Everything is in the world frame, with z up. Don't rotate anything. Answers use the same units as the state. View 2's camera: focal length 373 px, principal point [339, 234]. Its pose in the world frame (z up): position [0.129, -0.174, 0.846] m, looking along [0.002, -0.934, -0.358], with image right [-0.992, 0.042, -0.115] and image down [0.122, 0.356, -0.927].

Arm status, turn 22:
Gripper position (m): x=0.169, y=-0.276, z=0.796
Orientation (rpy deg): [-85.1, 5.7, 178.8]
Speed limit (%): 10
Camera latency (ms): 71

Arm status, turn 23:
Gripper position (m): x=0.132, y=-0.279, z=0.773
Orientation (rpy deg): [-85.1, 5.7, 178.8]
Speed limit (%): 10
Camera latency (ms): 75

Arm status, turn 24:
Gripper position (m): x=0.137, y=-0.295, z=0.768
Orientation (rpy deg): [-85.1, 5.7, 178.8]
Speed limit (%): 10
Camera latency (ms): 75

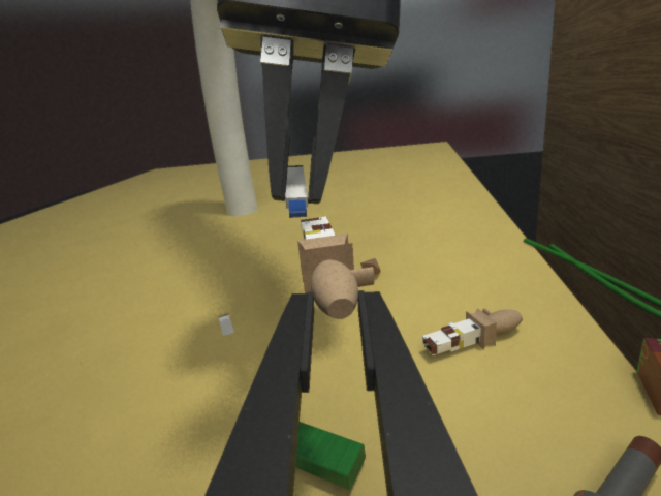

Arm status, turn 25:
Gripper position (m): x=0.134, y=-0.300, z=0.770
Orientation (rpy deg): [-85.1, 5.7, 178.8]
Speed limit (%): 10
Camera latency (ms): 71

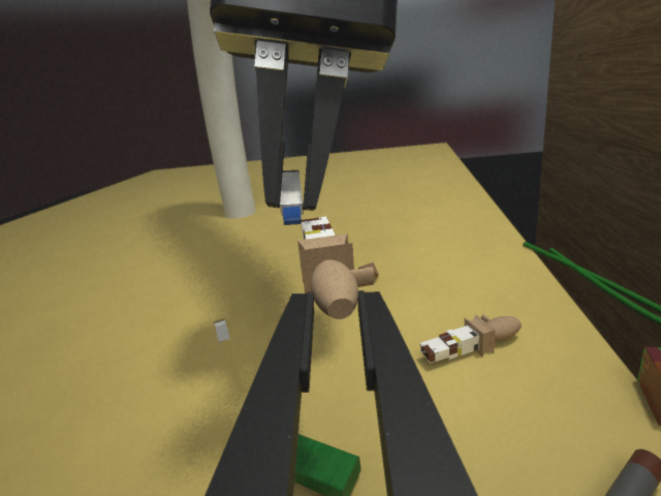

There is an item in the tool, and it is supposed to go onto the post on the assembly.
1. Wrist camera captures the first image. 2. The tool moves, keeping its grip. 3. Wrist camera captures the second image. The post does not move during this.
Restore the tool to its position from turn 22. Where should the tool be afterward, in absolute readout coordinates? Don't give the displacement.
x=0.169, y=-0.276, z=0.796

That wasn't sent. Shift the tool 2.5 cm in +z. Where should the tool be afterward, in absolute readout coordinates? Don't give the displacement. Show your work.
Now at x=0.134, y=-0.300, z=0.770
Move by x=0.000, y=0.000, z=0.025
x: 0.134 + 0.000 = 0.134
y: -0.300 + 0.000 = -0.300
z: 0.770 + 0.025 = 0.795
=> x=0.134, y=-0.300, z=0.795
